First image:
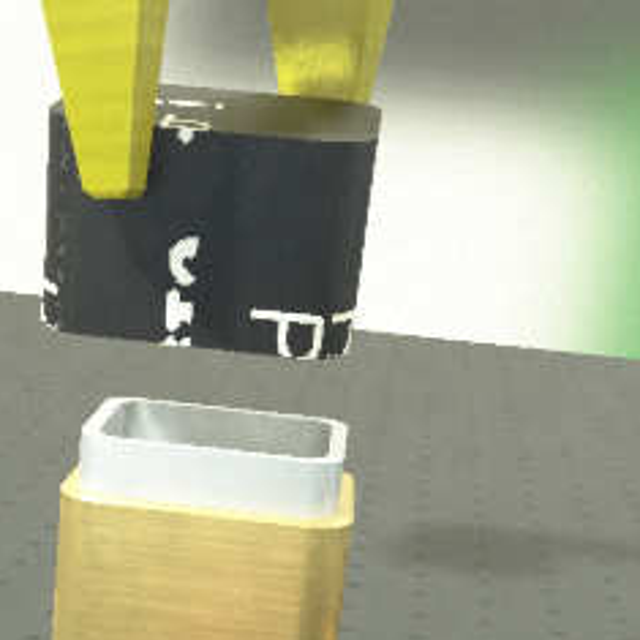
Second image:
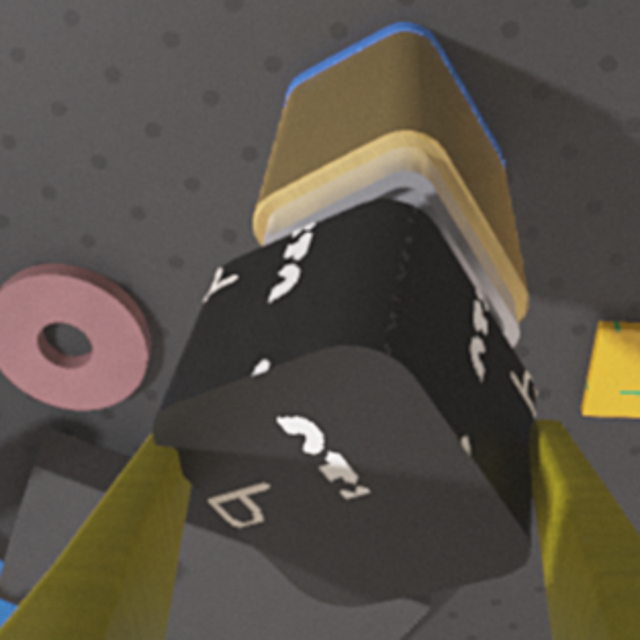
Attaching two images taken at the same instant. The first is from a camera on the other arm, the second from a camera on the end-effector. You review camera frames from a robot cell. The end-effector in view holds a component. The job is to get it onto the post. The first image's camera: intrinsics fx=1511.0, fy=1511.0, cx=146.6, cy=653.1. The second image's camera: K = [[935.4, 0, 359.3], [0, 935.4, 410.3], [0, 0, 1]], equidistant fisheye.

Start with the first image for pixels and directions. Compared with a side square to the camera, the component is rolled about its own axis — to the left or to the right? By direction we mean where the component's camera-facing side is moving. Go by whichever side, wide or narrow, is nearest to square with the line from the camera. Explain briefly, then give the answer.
Across its leading end, its midline runs from [58, 297] to [353, 328]
Square to the camera, that would run from [56, 300] to [353, 323]
So it's rolled about 6° to the left
Answer: left
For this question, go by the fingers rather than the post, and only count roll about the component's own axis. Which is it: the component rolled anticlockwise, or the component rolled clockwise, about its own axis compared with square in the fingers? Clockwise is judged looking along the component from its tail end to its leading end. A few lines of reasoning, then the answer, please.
Across its leading end, its midline runs from [58, 297] to [353, 328]
Square in the fingers, that would run from [93, 279] to [327, 348]
So it's rolled about 31° anticlockwise
Answer: anticlockwise
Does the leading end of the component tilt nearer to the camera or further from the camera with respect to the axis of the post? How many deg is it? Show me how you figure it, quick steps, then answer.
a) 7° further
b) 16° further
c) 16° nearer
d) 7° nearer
If it were straight, the component would be seen about 81° from end-on
It's seen about 74° from end-on
Its tail end leans 81 - 74 = 7° nearer to the camera, so its leading end points further from the camera
Answer: a
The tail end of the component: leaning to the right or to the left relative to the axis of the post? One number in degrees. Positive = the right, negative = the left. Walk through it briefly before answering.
Leading end at [204, 312]
30 mm back along its center line: [220, 122]
If it were straight, that would be at [222, 120]
The difference has a component of 1.5 px to the left
At about 6.38 px/mm, that's 1.5 / 6.38 = 0.2 mm
Its tail end leans asin(0.2 / 30) = 0° that way
Answer: 0
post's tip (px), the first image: [219, 428]
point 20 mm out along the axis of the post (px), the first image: [230, 308]
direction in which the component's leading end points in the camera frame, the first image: [-0.06, 0.87, 0.48]
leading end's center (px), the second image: [377, 344]
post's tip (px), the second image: [394, 295]
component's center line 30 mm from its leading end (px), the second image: [348, 486]
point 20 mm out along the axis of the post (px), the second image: [392, 365]
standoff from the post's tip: 19.0 mm
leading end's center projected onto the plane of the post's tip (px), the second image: [380, 279]
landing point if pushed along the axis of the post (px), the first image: [194, 425]
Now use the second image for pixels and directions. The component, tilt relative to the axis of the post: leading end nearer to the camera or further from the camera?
nearer
